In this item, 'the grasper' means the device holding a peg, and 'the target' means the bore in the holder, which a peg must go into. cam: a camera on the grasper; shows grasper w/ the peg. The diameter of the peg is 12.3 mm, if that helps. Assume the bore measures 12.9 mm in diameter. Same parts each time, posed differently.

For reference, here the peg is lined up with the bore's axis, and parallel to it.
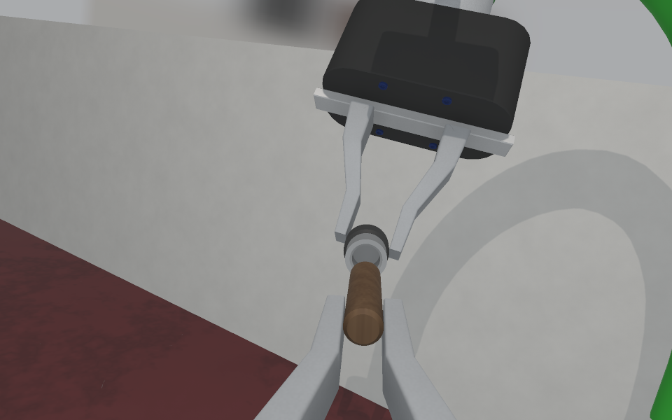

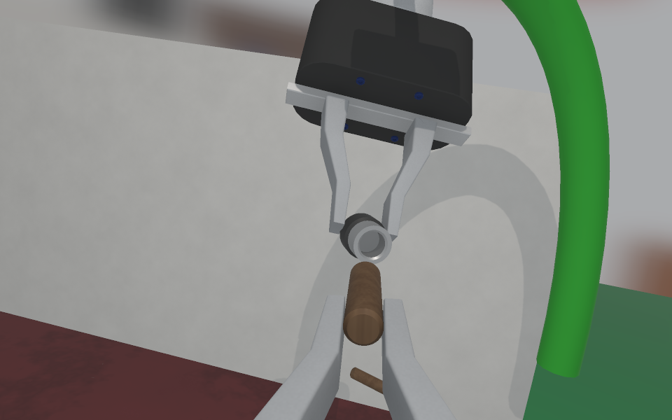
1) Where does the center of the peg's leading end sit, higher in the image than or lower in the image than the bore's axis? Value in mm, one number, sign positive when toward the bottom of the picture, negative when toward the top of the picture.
4

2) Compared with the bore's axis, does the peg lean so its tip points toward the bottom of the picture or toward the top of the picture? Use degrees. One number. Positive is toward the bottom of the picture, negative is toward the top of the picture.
-0.4

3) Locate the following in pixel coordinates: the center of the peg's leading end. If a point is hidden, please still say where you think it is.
(365, 274)

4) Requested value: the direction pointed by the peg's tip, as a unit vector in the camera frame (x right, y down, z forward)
[0.09, -0.20, 0.98]

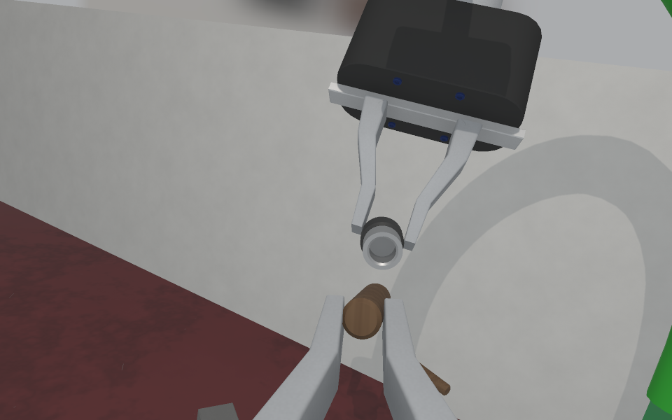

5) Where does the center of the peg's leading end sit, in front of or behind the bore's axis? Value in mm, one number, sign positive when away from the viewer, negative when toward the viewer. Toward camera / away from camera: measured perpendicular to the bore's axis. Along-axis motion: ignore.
9

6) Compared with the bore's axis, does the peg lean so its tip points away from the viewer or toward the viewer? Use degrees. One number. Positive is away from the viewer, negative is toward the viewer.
18.7

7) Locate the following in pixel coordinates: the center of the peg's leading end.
(375, 298)

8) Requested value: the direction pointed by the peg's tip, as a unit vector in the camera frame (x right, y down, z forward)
[0.20, 0.08, 0.98]

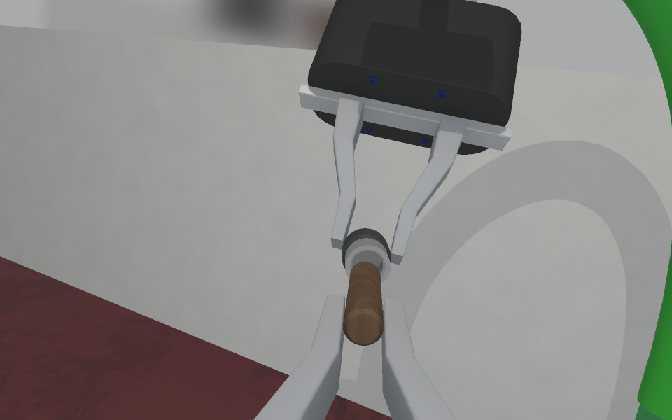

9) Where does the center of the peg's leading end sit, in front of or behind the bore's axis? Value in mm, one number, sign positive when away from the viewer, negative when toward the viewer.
1

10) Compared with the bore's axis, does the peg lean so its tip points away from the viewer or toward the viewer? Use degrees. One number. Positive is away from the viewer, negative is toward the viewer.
0.7

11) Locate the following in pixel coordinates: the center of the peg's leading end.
(365, 274)

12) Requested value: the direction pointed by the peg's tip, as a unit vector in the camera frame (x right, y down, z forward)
[0.09, -0.20, 0.98]

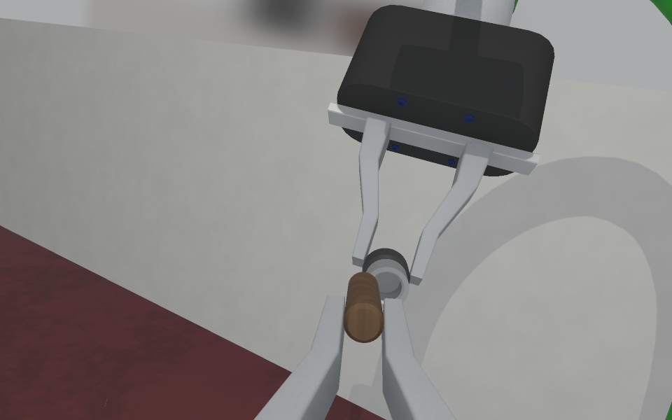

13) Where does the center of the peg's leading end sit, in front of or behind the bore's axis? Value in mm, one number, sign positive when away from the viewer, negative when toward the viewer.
-5

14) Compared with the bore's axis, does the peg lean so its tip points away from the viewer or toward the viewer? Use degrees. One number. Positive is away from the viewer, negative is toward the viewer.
7.8

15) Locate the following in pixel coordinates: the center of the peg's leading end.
(363, 285)

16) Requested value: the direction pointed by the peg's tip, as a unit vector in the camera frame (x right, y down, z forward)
[0.07, -0.06, 1.00]

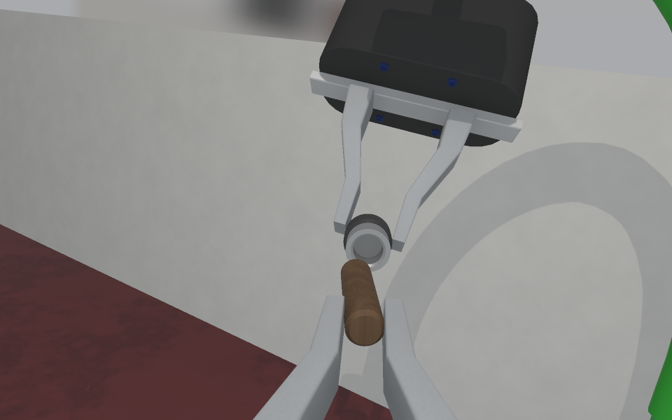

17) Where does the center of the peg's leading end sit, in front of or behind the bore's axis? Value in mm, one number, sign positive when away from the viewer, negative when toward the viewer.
6

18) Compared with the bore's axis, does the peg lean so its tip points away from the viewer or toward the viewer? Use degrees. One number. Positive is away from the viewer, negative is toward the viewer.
-1.5

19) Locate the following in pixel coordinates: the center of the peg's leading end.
(355, 272)

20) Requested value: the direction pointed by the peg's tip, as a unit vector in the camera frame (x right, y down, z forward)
[-0.01, -0.23, 0.97]

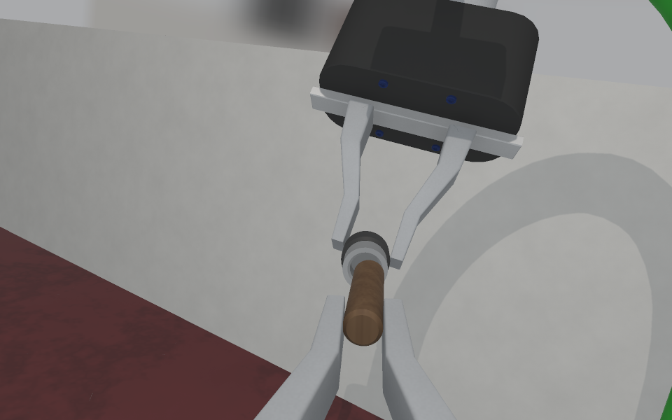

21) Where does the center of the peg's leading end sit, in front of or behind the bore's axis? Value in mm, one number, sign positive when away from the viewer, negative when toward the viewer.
-1

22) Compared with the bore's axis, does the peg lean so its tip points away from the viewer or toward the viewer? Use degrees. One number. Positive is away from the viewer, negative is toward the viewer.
-1.8

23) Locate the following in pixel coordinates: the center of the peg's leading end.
(369, 273)

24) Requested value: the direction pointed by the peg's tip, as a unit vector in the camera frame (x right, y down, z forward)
[0.13, -0.22, 0.97]

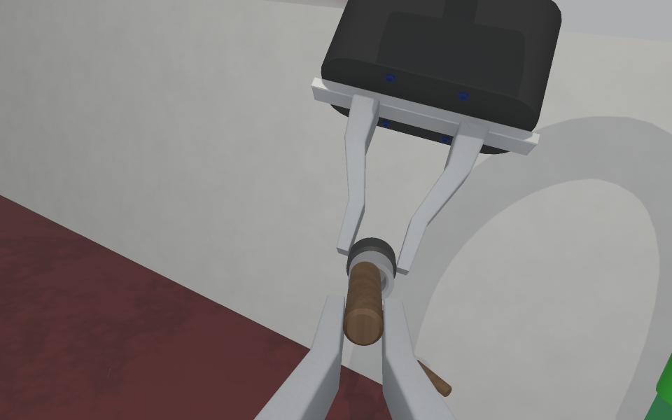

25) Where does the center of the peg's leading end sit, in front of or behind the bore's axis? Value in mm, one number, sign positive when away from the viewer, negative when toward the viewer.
-4

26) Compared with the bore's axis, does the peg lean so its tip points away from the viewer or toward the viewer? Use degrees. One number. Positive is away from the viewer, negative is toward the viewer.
6.4

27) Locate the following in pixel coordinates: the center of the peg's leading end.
(365, 274)

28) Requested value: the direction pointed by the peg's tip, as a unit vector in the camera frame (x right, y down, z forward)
[0.09, -0.20, 0.98]
